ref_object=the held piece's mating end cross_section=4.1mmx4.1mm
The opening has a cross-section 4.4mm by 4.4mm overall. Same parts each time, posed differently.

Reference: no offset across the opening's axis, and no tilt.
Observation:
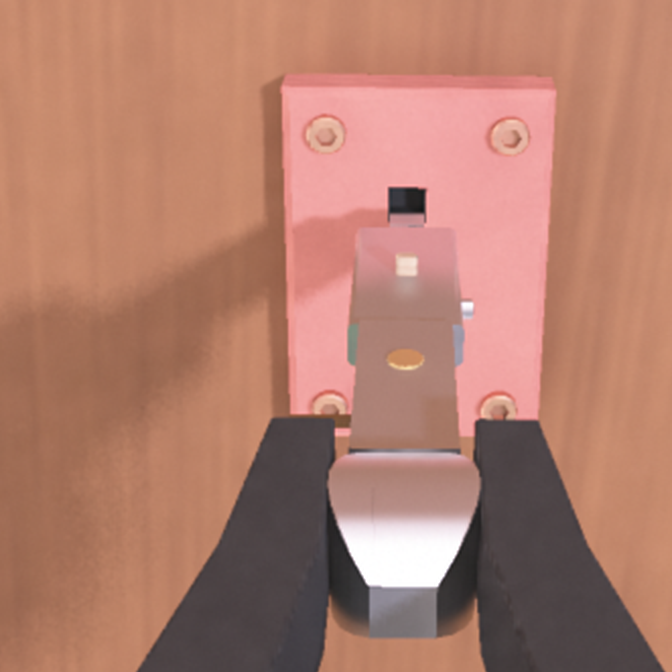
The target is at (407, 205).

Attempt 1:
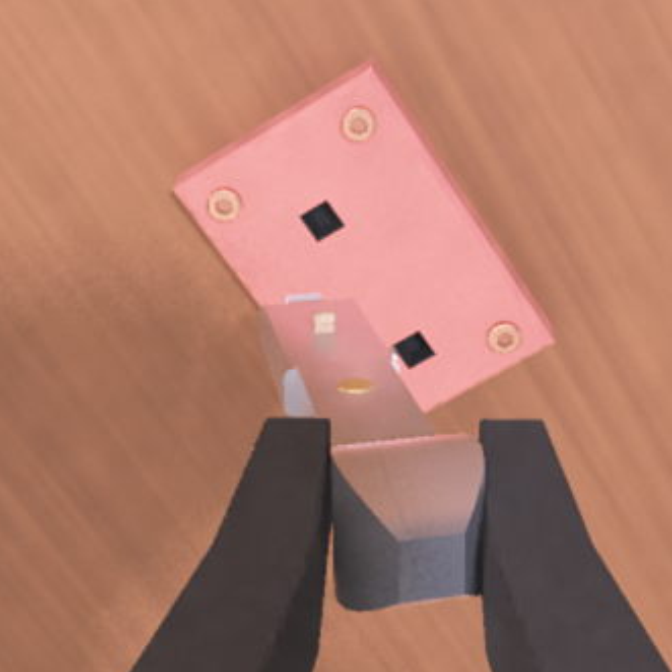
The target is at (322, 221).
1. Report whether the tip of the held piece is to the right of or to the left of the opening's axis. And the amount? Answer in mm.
0 mm
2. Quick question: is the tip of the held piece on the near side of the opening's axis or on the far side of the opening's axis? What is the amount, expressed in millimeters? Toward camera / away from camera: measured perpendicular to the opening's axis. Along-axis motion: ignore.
0 mm
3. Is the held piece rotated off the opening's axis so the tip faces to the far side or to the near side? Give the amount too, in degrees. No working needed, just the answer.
Far side, 13 degrees
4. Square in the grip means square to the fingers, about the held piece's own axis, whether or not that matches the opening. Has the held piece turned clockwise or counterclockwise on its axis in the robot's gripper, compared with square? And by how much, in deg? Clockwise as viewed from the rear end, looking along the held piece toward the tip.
Counterclockwise, 1 degree
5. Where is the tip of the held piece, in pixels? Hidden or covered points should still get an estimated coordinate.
(303, 310)

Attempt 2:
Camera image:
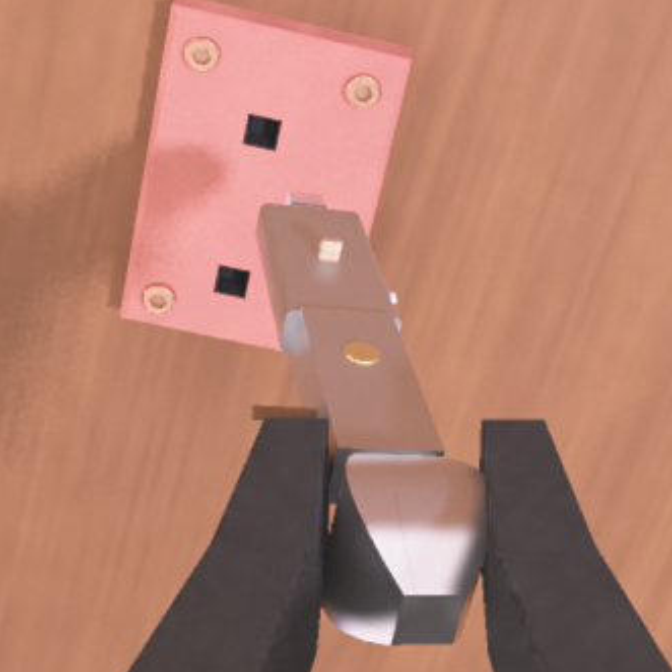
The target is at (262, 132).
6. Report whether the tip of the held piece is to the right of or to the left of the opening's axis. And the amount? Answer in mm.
Right, 8 mm
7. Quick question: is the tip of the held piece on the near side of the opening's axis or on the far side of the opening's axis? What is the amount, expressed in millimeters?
Near side, 5 mm
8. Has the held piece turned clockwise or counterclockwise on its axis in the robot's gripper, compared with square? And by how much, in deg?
Clockwise, 12 degrees
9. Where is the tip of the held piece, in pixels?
(301, 207)

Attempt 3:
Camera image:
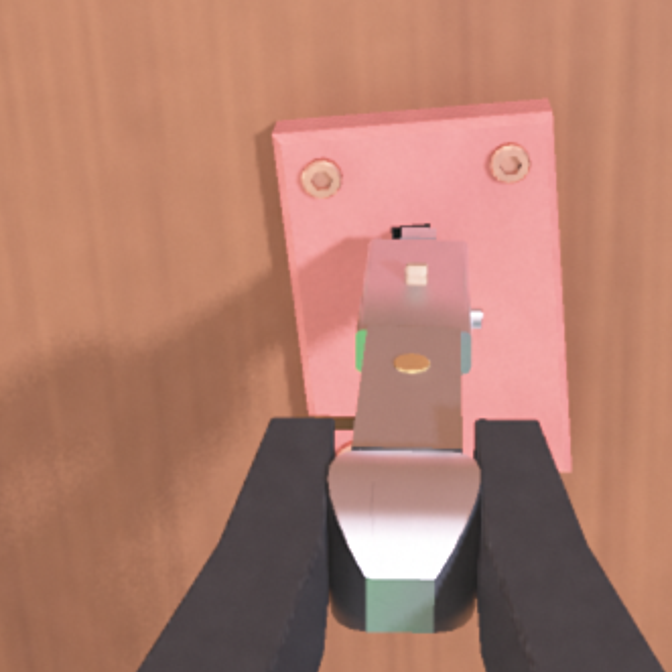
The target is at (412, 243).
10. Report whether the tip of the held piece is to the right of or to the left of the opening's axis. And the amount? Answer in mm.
Right, 1 mm
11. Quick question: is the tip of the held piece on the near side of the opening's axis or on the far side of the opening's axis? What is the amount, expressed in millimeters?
Near side, 1 mm
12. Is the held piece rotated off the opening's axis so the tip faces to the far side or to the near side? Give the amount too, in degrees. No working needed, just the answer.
0 degrees
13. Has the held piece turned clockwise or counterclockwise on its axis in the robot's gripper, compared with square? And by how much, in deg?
0 degrees
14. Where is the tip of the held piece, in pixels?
(419, 242)

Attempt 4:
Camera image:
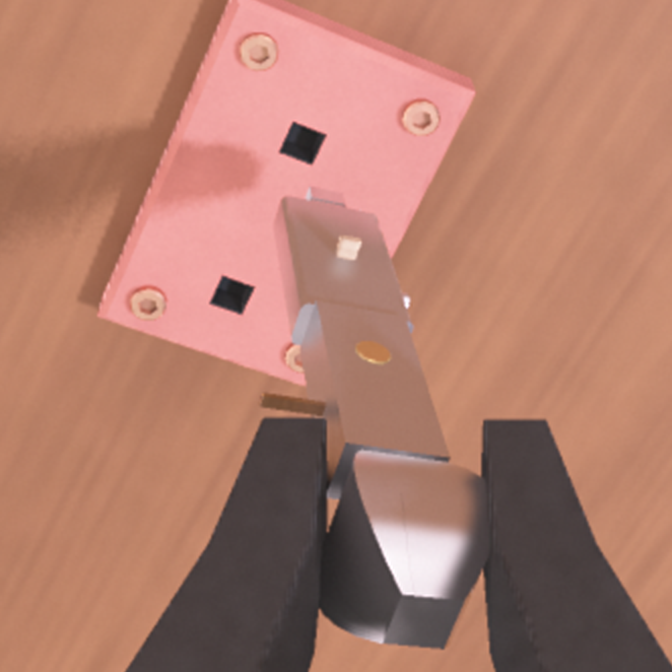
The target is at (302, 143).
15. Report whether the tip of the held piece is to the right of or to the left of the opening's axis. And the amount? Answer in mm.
Right, 2 mm
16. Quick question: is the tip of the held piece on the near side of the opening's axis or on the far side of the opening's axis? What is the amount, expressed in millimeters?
Far side, 1 mm
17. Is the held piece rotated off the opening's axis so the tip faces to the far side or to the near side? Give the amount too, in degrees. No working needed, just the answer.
Near side, 2 degrees
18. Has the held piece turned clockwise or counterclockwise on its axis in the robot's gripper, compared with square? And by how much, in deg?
Clockwise, 18 degrees
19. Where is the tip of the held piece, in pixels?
(320, 203)

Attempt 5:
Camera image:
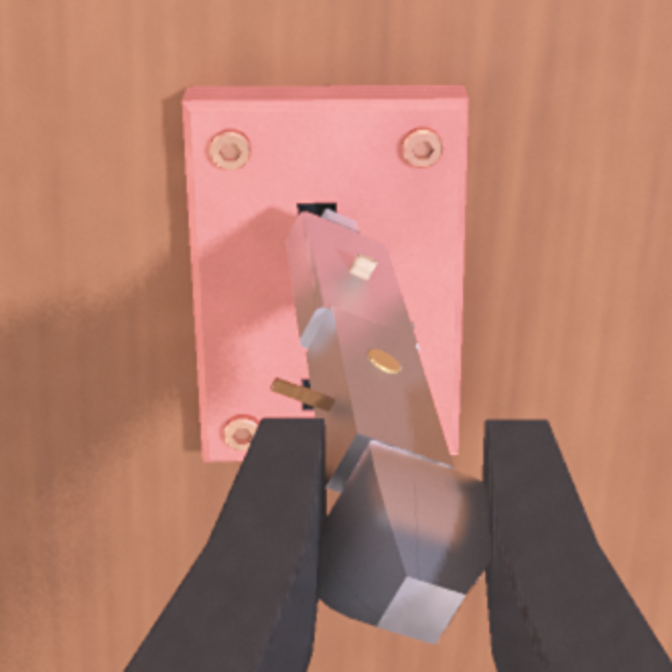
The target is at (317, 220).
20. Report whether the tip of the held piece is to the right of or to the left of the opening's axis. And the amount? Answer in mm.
Right, 2 mm
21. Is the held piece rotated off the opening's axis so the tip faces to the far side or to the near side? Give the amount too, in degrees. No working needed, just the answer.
0 degrees
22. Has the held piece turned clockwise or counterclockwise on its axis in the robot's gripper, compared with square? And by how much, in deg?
Clockwise, 28 degrees
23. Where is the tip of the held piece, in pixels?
(333, 228)

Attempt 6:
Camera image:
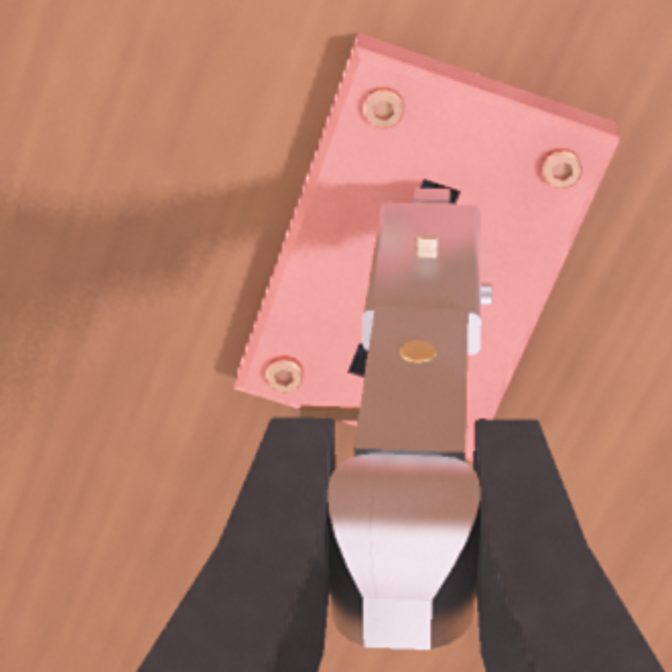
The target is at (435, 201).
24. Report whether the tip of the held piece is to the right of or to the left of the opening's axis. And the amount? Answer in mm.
0 mm
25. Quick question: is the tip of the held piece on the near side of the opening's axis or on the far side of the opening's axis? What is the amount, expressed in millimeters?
Near side, 1 mm
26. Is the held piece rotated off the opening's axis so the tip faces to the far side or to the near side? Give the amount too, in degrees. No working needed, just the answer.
Near side, 3 degrees
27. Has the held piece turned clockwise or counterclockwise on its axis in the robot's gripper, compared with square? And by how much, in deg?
0 degrees
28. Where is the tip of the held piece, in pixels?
(432, 203)

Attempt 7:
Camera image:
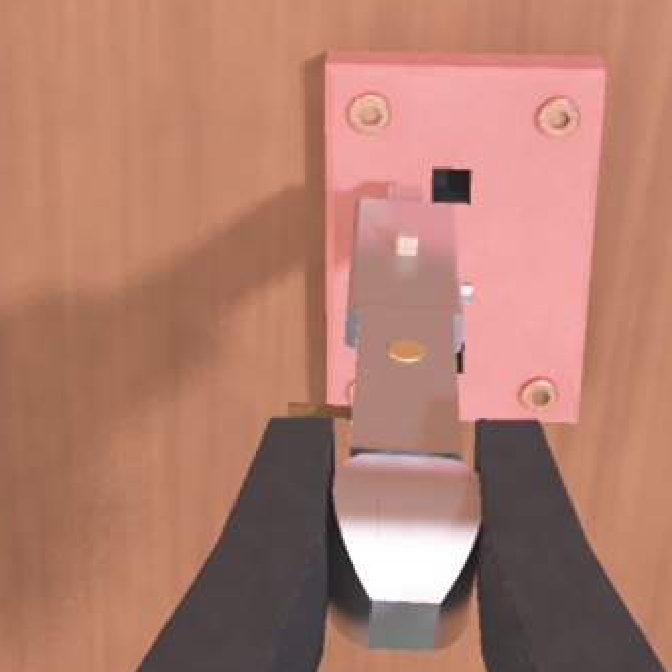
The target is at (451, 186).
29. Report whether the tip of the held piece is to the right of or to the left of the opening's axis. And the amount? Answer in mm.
Left, 6 mm
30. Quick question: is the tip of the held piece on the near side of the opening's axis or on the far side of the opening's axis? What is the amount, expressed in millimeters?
0 mm
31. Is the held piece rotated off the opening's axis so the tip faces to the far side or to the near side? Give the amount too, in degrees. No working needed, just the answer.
Near side, 4 degrees
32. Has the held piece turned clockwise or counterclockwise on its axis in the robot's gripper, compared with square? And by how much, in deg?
Clockwise, 4 degrees
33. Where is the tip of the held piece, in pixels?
(404, 199)
